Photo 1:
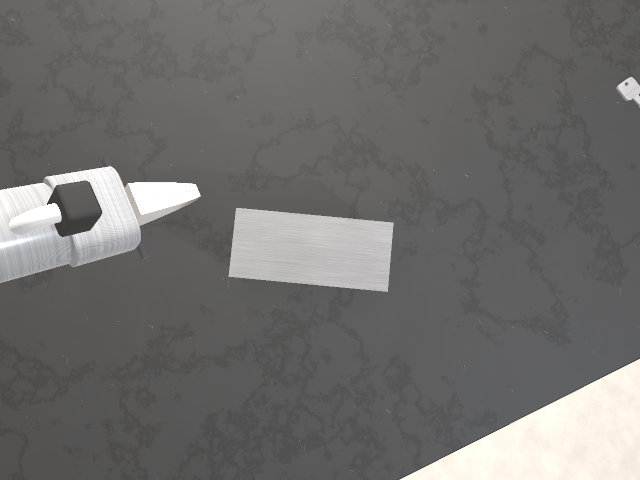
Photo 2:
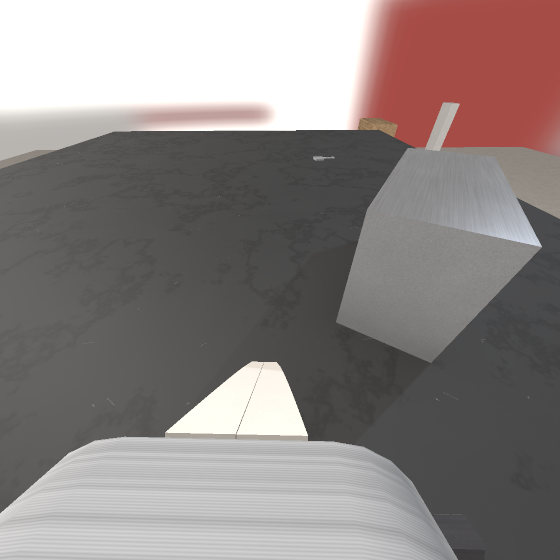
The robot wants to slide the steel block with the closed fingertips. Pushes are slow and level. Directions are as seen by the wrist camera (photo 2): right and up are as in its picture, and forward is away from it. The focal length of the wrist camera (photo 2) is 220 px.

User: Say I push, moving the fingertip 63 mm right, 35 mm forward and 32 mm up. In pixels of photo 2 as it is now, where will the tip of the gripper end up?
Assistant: (356, 304)

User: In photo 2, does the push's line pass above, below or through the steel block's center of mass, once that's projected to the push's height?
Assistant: Through it

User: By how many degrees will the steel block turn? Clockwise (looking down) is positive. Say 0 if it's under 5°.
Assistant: 0
